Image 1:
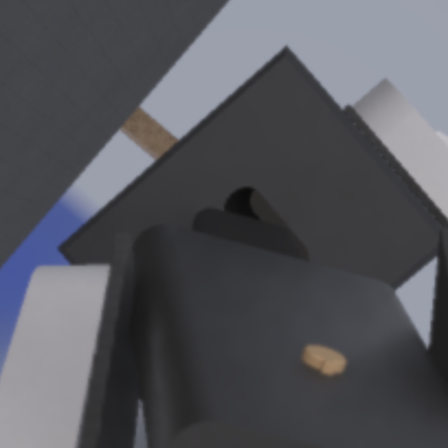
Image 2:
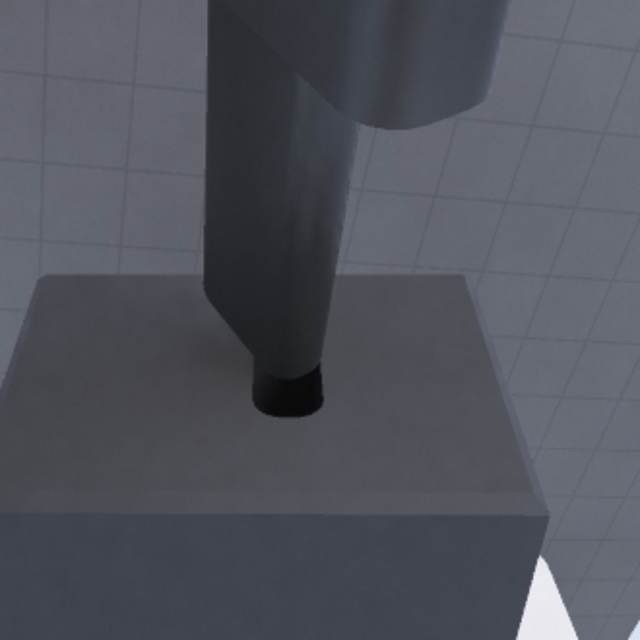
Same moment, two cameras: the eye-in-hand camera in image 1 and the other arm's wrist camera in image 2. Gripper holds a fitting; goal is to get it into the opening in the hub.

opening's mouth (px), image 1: (266, 232)
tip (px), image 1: (241, 233)
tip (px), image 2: (260, 324)
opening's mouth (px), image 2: (286, 368)
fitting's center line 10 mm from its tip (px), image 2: (273, 177)
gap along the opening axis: 2.1 mm
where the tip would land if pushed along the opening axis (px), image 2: (260, 355)
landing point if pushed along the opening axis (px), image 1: (244, 232)
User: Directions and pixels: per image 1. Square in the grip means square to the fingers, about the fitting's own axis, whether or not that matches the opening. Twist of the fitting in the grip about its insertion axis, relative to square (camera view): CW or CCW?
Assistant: CW
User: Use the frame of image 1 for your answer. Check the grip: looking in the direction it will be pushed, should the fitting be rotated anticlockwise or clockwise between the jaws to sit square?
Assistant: It should be rotated anticlockwise between the jaws.
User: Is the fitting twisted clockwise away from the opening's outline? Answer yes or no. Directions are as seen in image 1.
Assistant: No
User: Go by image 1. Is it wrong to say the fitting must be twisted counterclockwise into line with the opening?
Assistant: Yes
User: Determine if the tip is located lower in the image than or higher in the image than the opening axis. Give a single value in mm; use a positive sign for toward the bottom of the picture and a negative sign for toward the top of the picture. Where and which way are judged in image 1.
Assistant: 0.0
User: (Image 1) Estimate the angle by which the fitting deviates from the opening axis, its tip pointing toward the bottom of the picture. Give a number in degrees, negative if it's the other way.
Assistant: -10
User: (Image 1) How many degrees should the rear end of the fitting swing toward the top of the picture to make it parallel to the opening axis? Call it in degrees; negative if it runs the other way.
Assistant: 10
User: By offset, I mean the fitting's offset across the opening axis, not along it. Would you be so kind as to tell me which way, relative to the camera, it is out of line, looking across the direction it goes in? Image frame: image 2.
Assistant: Away from the camera
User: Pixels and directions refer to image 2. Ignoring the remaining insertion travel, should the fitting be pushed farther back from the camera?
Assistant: No.
